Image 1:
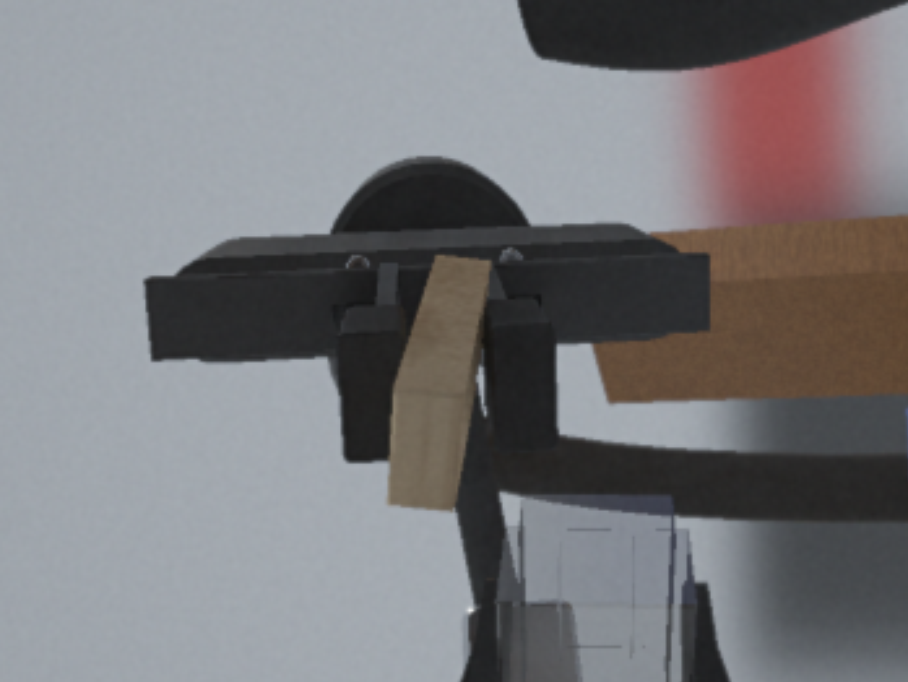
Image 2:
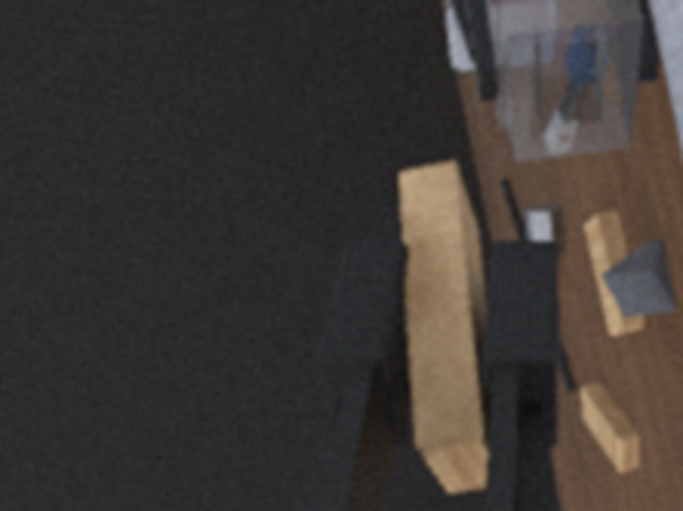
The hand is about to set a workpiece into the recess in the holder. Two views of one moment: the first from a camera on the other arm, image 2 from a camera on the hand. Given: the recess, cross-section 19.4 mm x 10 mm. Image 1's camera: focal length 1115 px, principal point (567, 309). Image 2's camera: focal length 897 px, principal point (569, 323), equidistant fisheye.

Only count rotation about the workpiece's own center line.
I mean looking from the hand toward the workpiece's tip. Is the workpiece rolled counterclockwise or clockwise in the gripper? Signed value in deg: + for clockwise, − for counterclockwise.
-6
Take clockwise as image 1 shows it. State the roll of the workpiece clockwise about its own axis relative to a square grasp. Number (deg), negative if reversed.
+6
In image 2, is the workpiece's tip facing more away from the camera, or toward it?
away
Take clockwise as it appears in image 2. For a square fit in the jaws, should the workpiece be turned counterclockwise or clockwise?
clockwise
